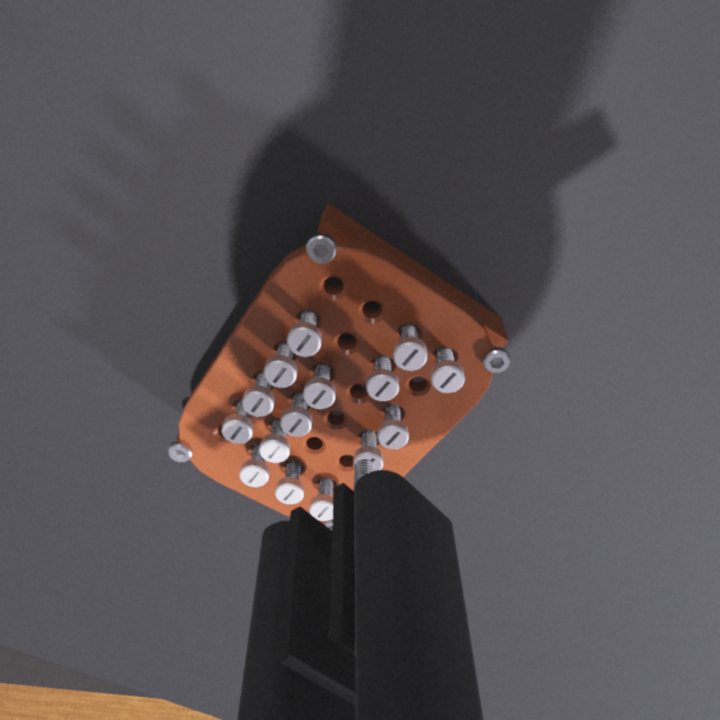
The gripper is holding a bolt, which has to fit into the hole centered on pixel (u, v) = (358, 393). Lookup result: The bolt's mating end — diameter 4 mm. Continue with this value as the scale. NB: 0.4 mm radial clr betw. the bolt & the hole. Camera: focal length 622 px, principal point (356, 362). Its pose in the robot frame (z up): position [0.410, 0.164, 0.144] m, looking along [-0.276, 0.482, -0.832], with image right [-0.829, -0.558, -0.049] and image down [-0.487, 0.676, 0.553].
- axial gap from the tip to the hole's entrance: 30.4 mm
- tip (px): (364, 465)

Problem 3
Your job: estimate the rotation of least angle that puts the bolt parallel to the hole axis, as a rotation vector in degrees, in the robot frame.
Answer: [0, 0, 0]
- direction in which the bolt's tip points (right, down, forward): [0.05, -0.55, 0.83]

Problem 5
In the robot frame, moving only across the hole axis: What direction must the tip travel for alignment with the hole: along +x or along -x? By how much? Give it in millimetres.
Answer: 0.0 mm

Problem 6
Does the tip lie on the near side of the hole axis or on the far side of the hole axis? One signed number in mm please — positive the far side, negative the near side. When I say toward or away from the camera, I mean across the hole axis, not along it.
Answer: -4.0

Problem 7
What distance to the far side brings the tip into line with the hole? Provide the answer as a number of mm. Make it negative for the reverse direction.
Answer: 4.0
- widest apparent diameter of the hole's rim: 18 px
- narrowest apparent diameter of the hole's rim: 15 px
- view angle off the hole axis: 37°
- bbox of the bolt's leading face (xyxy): [355, 458, 373, 471]
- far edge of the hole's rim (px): (358, 401)
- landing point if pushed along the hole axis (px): (368, 381)

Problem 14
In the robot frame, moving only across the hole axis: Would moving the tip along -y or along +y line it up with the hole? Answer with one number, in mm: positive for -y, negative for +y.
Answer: -4.7
